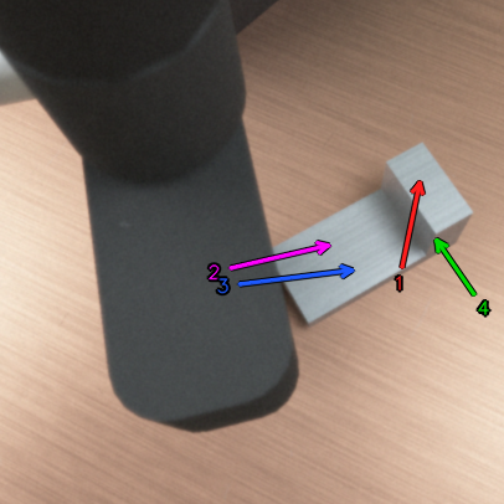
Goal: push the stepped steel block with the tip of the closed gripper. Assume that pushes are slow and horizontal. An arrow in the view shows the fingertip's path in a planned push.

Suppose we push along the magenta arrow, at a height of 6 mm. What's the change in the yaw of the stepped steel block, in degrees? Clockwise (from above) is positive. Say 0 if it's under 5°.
0
